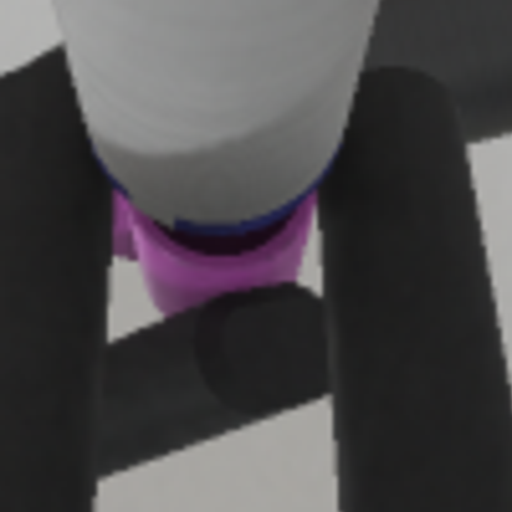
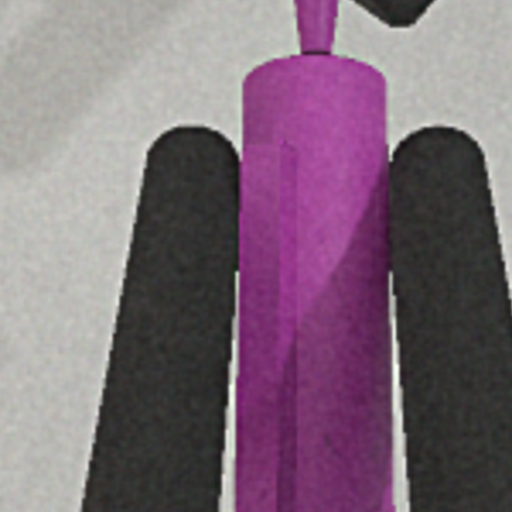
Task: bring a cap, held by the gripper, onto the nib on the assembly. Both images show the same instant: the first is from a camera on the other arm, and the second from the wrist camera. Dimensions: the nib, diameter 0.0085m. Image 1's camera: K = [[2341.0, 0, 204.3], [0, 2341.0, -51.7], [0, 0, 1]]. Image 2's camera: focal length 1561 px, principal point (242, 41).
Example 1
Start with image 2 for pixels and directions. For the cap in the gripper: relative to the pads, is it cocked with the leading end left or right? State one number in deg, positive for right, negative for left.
0
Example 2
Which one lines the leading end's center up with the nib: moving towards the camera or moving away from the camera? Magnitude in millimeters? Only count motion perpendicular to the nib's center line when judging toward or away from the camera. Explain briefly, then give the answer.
Leading end at (314, 81), nib at (316, 55)
Gap along the axis ≈ 2.0 mm
Pushed straight on, it lands at (314, 57)
Its miss has a component of 1.7 px away from the camera
Scale that way ≈ 4.85 px/mm
Offset = 1.7 / 4.85 = 0.4 mm
Answer: 0.4 mm towards
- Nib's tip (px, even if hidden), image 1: (216, 170)
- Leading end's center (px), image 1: (221, 173)
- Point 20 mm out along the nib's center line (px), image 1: (216, 223)
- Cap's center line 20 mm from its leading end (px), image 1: (220, 225)
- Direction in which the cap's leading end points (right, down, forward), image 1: [-0.01, -0.27, -0.96]
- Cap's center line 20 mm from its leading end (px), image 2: (314, 327)
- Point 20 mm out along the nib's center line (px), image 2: (316, 299)
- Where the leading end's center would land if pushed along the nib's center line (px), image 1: (221, 167)
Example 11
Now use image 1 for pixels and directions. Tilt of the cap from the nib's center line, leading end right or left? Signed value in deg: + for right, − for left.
0
